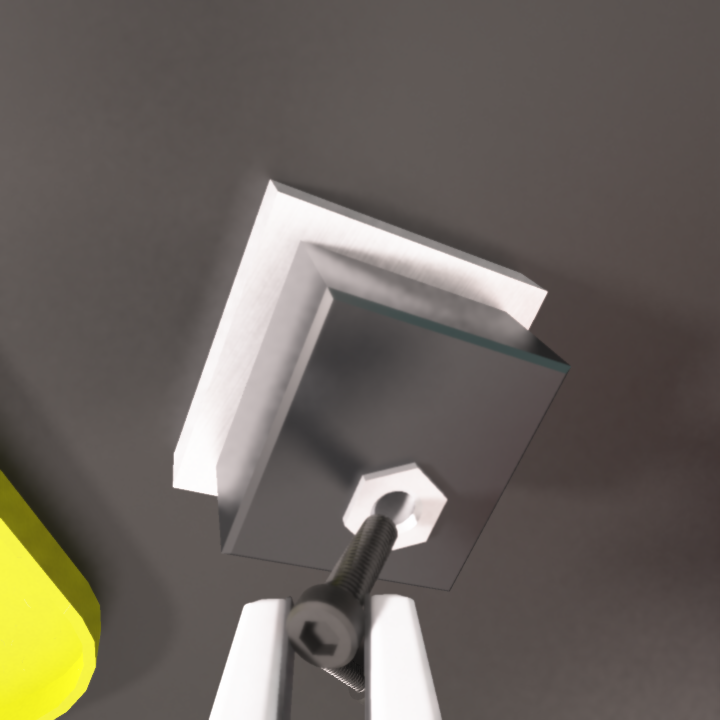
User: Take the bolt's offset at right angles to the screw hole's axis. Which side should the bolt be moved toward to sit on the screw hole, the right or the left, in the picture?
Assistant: right
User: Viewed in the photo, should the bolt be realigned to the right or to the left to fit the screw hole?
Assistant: Right
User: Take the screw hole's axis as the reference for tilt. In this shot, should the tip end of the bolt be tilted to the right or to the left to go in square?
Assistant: It should be tilted to the left.
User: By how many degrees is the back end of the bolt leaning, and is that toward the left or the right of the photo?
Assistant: 25°, toward the left.
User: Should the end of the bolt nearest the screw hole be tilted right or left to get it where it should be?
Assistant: left
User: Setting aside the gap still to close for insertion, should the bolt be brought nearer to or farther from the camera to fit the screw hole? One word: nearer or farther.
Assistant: farther
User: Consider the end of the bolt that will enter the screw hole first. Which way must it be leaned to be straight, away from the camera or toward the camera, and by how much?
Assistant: Toward the camera, 20°
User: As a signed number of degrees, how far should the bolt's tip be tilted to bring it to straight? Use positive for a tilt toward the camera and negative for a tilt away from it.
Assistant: +20°
